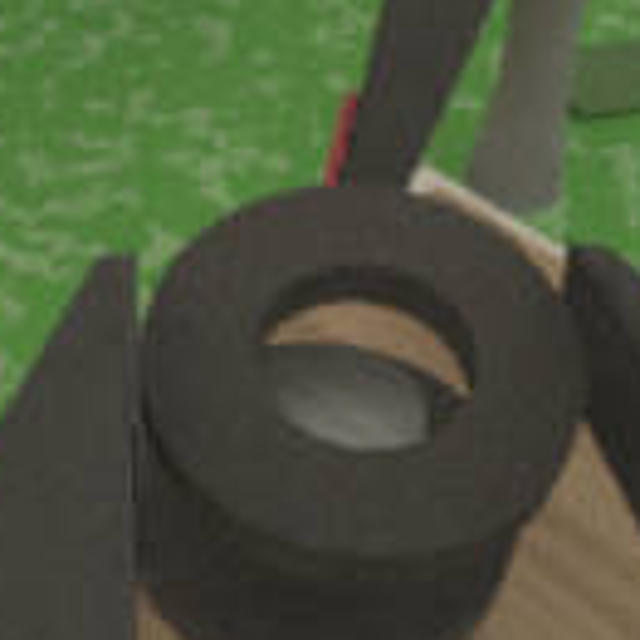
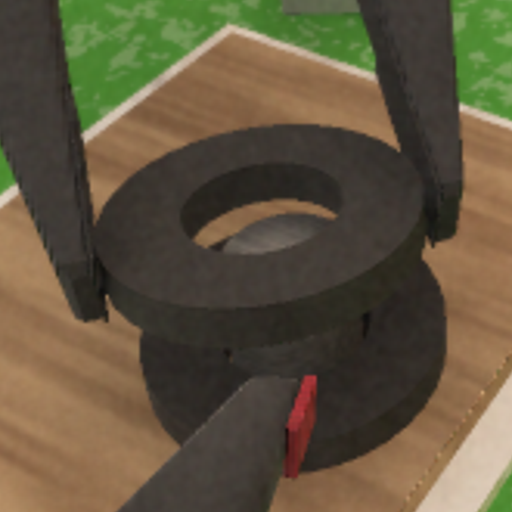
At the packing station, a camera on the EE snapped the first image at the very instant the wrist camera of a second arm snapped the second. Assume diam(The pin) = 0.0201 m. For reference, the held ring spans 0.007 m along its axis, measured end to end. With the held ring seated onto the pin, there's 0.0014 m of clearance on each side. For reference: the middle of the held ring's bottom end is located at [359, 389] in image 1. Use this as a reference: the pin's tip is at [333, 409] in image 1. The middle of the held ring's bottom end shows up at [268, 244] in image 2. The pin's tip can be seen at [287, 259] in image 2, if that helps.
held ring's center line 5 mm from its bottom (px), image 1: [364, 361]
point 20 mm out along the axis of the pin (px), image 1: [350, 269]
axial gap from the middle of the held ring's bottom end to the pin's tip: 3.4 mm
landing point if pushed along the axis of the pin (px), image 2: [270, 261]
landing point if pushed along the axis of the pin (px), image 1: [356, 411]
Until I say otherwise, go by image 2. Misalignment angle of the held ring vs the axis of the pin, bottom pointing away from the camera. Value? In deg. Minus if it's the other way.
-8
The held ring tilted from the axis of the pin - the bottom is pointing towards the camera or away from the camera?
towards
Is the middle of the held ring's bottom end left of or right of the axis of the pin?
left
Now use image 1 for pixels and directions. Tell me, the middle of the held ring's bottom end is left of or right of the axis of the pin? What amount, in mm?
2.4 mm right
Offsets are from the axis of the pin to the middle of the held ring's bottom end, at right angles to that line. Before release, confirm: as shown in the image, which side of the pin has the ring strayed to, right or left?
Right
